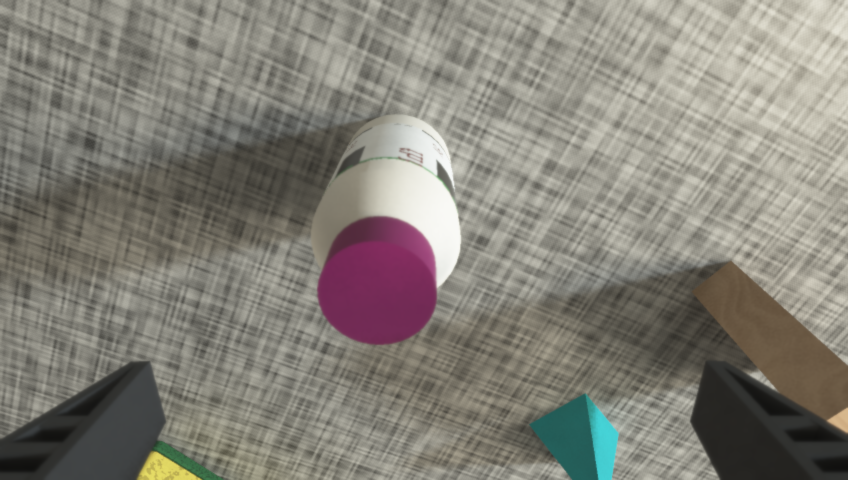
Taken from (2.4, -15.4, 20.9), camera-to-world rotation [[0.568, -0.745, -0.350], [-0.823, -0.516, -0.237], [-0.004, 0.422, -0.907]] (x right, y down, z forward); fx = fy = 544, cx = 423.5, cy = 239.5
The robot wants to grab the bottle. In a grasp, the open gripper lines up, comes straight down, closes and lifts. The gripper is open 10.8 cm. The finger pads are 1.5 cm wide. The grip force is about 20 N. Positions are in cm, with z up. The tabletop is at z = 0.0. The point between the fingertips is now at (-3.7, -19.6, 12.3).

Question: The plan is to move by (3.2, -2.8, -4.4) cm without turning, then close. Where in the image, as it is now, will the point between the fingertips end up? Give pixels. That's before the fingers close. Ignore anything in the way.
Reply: (580, 248)

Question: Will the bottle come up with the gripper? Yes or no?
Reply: No

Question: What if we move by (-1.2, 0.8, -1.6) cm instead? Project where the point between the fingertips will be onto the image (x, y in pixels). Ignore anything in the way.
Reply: (367, 363)

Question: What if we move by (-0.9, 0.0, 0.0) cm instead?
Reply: (402, 420)
